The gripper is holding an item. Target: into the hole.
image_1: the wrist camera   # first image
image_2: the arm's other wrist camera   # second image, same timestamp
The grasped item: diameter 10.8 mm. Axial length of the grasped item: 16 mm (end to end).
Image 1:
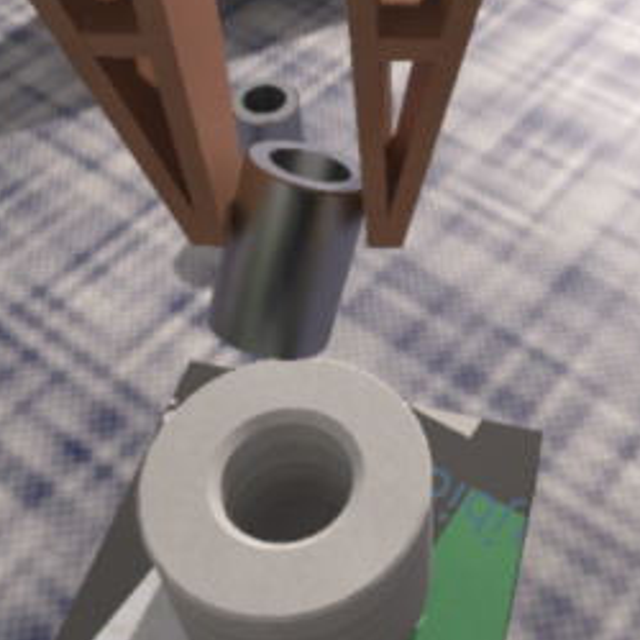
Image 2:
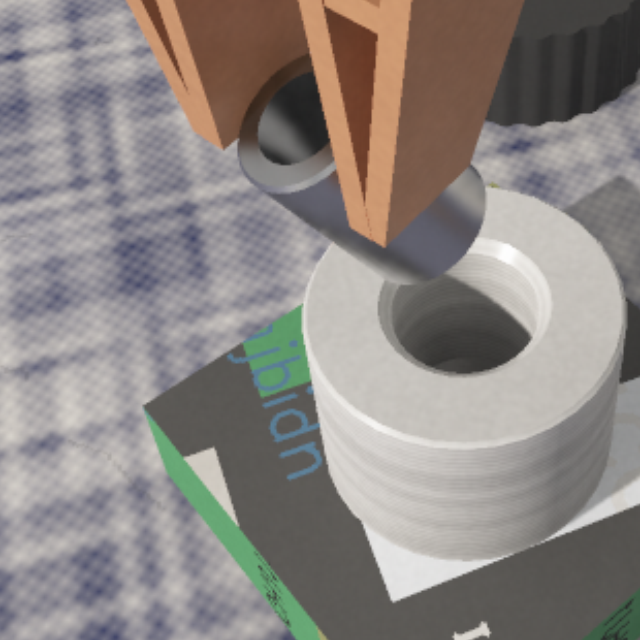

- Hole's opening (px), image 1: (285, 475)
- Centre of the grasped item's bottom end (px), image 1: (268, 327)
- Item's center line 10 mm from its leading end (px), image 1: (295, 225)
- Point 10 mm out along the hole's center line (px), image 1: (274, 419)
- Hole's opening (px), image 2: (465, 303)
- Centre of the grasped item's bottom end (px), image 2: (422, 217)
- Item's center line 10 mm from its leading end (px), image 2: (348, 156)
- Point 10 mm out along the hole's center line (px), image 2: (463, 229)
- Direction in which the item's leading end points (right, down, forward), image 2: [0.45, 0.45, 0.77]
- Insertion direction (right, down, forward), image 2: [-0.02, 0.68, 0.74]
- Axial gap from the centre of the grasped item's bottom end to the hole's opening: 16.7 mm
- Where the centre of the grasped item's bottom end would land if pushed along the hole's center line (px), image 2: (430, 345)
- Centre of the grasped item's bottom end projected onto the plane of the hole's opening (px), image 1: (288, 428)
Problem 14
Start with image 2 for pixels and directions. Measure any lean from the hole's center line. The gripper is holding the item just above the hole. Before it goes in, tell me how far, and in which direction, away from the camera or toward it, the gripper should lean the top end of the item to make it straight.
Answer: 10 degrees, away from the camera
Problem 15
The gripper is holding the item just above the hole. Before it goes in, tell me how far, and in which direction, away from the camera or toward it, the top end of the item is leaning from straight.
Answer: 10 degrees, toward the camera
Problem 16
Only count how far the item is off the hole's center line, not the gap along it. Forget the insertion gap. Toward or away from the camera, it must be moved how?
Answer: Away from the camera
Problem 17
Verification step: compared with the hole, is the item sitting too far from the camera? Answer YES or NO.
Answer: NO
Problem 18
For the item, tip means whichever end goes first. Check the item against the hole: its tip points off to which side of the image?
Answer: Right
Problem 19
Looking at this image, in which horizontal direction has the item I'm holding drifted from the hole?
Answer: To the left.
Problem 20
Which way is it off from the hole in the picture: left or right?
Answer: Left
